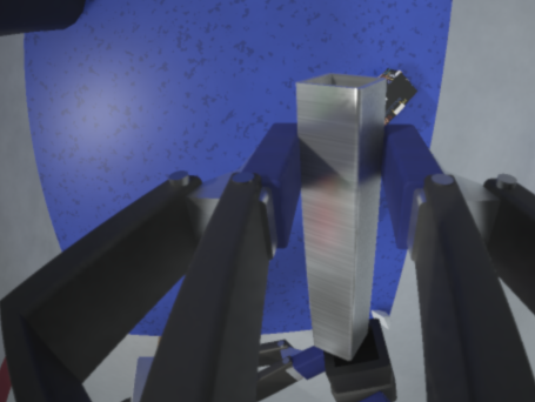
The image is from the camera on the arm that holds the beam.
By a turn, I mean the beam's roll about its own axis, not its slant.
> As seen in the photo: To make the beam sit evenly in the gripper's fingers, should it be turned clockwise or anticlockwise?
Anticlockwise
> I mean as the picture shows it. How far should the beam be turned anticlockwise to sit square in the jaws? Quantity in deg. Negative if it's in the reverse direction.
27
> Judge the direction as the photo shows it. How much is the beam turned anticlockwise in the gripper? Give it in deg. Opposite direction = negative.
-27
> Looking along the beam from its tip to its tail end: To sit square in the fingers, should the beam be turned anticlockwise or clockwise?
Clockwise
